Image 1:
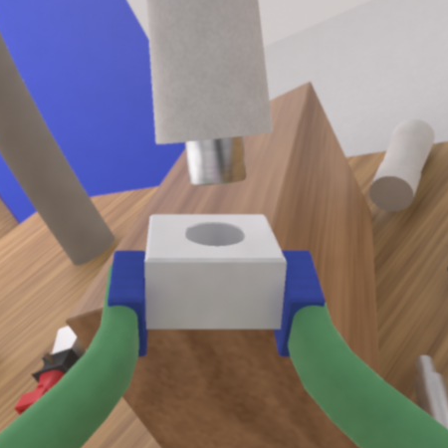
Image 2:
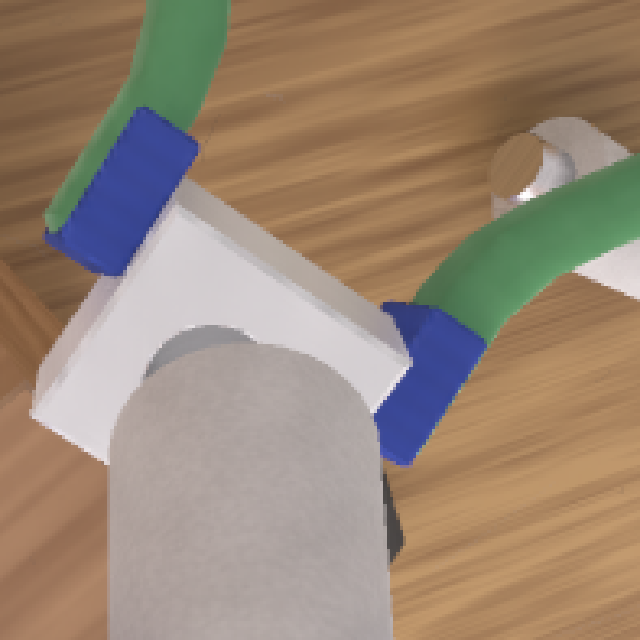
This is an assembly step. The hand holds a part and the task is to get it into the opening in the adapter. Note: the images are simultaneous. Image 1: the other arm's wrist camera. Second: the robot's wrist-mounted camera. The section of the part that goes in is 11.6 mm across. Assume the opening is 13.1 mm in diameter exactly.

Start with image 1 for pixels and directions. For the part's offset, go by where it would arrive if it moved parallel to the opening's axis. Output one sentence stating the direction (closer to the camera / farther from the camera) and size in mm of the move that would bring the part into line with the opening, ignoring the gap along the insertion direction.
Move it 4 mm farther from the camera.
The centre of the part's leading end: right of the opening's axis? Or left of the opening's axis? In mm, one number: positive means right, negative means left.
0
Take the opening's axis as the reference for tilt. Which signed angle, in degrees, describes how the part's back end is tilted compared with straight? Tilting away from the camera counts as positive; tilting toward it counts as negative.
+11°
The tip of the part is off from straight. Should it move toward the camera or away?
away
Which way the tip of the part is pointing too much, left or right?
It points too much to the right.
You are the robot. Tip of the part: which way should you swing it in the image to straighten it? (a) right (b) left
b
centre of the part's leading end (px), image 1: (217, 181)
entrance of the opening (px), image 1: (215, 233)
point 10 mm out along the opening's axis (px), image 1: (216, 189)
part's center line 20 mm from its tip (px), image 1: (208, 80)
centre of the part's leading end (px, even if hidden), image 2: (242, 405)
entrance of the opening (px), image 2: (210, 391)
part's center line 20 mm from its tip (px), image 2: (246, 539)
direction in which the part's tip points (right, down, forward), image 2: [0.03, -0.62, 0.78]
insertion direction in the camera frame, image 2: [0.00, -0.43, 0.90]
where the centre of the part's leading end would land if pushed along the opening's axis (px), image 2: (235, 359)
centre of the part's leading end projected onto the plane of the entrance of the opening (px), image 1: (215, 240)
